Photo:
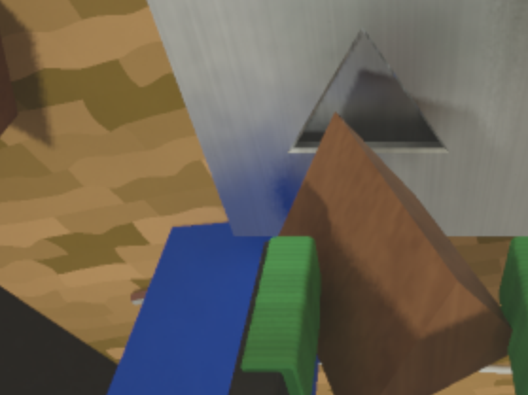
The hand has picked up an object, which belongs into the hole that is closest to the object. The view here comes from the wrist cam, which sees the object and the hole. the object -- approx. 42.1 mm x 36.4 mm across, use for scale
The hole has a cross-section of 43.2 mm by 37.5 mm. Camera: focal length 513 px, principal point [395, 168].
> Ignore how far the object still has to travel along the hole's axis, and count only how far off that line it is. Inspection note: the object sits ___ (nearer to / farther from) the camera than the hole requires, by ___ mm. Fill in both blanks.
Farther from, 9.9 mm
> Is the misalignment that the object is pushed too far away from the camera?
Yes
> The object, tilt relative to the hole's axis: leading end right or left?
left
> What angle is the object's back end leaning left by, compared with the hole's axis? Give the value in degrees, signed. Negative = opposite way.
-26
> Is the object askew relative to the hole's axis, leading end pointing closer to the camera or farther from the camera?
farther
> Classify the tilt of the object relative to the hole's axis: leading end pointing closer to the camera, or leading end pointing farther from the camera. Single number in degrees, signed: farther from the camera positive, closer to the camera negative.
7
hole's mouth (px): [366, 116]
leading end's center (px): [343, 188]
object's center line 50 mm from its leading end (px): [444, 349]
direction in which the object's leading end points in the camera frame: [-0.45, -0.59, 0.67]
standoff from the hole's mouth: 17.5 mm
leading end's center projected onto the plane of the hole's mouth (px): [348, 142]
